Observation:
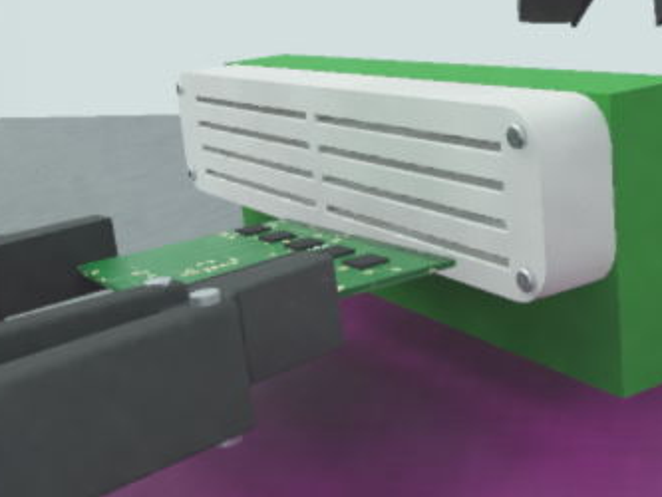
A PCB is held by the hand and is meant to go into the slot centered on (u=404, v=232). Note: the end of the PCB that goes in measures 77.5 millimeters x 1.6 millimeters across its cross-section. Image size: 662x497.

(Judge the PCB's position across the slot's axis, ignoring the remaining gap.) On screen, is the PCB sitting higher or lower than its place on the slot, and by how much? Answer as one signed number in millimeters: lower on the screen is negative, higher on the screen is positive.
+1.2 mm
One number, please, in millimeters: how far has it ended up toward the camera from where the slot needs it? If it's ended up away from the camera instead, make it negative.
-3.3 mm
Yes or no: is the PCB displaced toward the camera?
No
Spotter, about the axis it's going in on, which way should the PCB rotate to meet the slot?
Clockwise
